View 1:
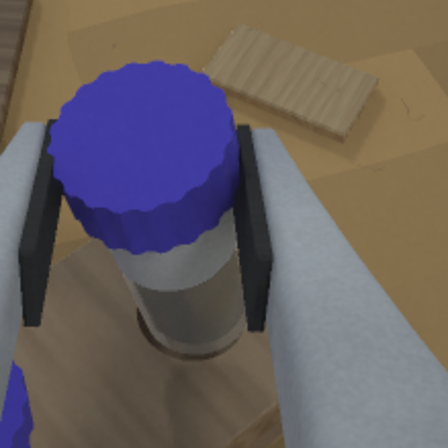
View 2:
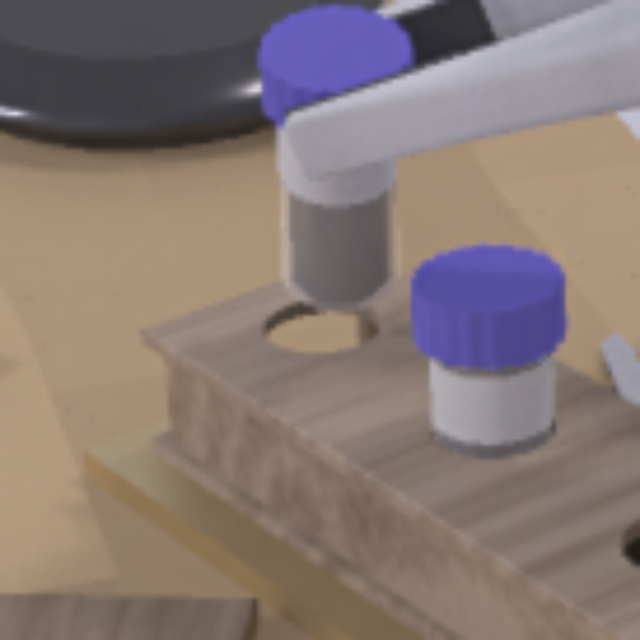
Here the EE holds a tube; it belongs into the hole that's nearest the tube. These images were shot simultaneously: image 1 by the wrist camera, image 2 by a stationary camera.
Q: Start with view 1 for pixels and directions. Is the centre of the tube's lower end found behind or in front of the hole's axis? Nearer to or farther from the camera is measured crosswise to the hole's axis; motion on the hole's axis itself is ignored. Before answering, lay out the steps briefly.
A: View 1: tip at x=199, y=304, hole at x=191, y=310
View 2: tip at x=341, y=279, hole at x=322, y=325
Let g be the gap along the axis, d the offset away from view 1's camera, and s the offset to the right in view 1
s ≈ 1.3 mm
In view 1 it looks 1.3 mm out along the axis: 0.5 g + 0.86 d - 0.01 s = 1.3
In view 2 it looks 7.6 mm out along the axis: 0.89 g + 0.11 d + 0.44 s = 7.6
Solving: g = 8.3 mm, d = -3.3 mm
Answer: In front
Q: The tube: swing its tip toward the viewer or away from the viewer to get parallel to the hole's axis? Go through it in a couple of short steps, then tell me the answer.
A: Tip at x=199, y=304
30 mm back along its center line: x=166, y=211
If it were straight, that would be at x=212, y=200
The difference has a component of 13.5 px toward the viewer
At about 5.45 px/mm, that's 13.5 / 5.45 = 2.5 mm
Its top leans asin(2.5 / 30) = 5° that way, so its tip points away from the viewer
Answer: Toward
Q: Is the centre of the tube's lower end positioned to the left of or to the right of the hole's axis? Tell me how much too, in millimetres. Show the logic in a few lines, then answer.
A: Tip at x=199, y=304, hole at x=191, y=310
Gap along the axis ≈ 8.4 mm
Pushed straight in, it lands at x=196, y=327
Its miss has a component of 7.0 px to the right
Scale that way ≈ 5.45 px/mm
Offset = 7.0 / 5.45 = 1.3 mm
Answer: Right, 1.3 mm
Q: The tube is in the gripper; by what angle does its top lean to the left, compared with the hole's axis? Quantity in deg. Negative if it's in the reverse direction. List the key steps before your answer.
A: Tip at x=199, y=304
30 mm back along its center line: x=166, y=211
If it were straight, that would be at x=212, y=200
The difference has a component of 43.7 px to the left
At about 6.79 px/mm, that's 43.7 / 6.79 = 6.4 mm
Its top leans asin(6.4 / 30) = 12° that way, so its tip points to the right
Answer: 12
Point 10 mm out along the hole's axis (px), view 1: x=194, y=281
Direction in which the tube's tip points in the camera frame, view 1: [0.19, 0.55, 0.82]
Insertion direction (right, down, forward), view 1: [-0.03, 0.60, 0.80]
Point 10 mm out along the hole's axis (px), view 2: x=319, y=273
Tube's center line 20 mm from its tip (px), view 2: x=339, y=188
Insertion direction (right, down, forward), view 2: [0.01, 0.89, 0.46]
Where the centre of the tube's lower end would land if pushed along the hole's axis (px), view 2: x=343, y=322
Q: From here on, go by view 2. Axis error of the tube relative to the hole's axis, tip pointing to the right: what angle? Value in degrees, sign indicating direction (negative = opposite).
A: -2
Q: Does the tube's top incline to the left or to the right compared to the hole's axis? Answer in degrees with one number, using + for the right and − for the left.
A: 2
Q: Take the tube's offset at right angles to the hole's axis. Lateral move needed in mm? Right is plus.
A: -3.6 mm
